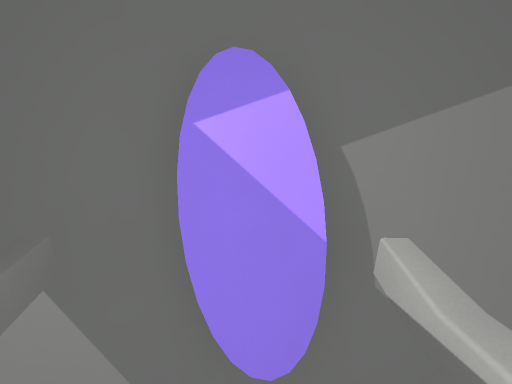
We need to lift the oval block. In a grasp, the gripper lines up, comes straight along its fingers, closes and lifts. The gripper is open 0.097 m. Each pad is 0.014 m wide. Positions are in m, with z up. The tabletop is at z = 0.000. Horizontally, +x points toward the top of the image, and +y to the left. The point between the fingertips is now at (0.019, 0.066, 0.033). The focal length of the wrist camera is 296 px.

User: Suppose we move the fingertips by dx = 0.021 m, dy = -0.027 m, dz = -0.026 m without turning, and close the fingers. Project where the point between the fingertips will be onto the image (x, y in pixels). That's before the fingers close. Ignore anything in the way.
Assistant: (294, 192)

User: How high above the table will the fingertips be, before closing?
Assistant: 0.007 m

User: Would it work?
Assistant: Yes.
